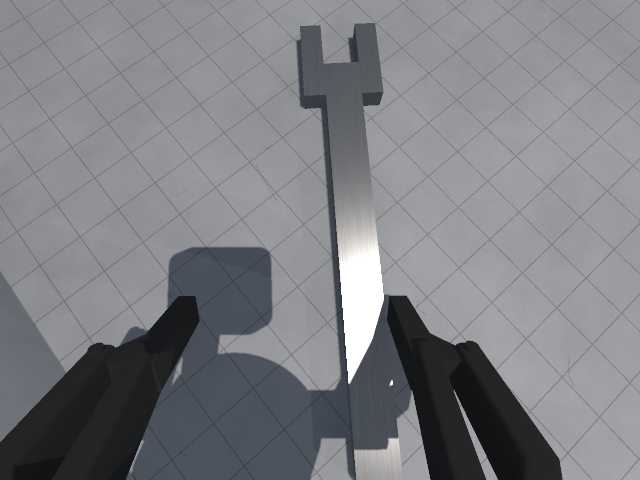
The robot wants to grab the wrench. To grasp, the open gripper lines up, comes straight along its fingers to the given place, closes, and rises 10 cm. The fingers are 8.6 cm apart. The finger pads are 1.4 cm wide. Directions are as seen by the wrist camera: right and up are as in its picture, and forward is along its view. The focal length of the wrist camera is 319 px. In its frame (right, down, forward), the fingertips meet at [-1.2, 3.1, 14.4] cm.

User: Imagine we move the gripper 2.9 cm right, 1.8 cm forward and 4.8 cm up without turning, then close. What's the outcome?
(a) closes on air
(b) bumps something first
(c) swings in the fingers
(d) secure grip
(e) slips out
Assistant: d
